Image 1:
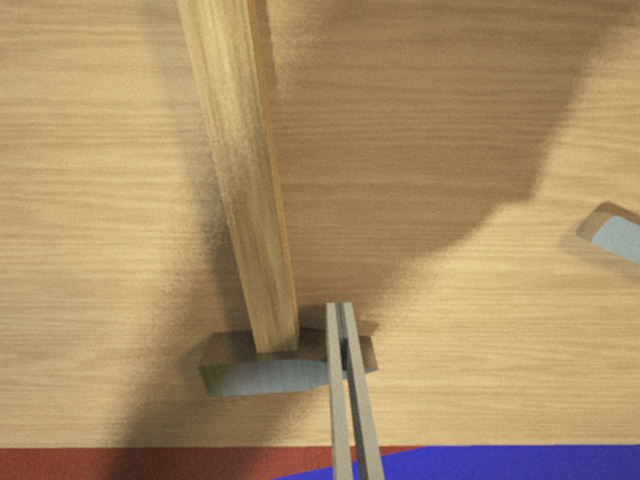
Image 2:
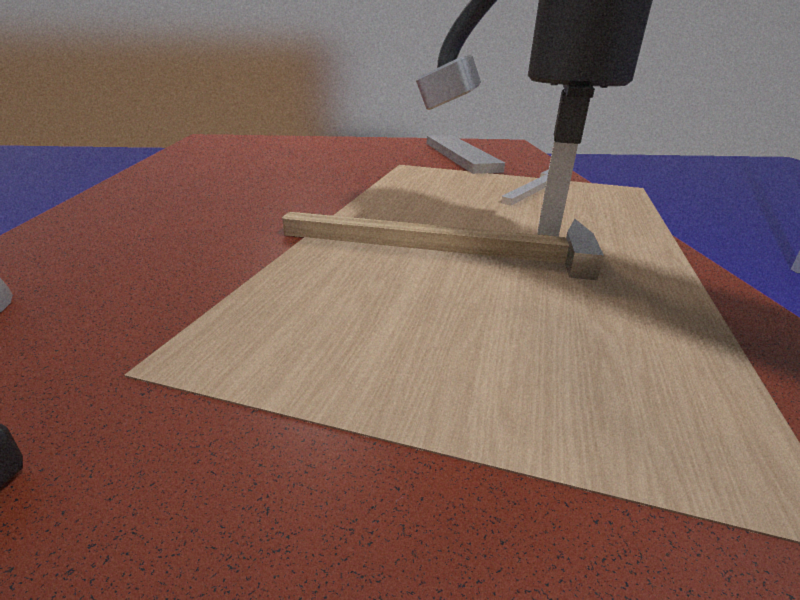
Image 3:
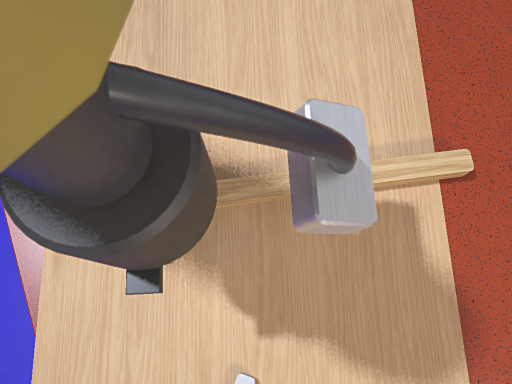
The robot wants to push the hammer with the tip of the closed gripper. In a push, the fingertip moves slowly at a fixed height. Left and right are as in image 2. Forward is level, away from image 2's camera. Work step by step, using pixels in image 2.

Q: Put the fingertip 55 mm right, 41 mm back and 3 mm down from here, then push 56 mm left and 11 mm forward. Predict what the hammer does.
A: Center of mass: [551, 247]
Path: [631, 259] to [555, 251]
Looking along the push, its line passes 1 mm right of the center of mass.
That leaves almost no lever to turn it.
Answer: It slides along with almost no turn.
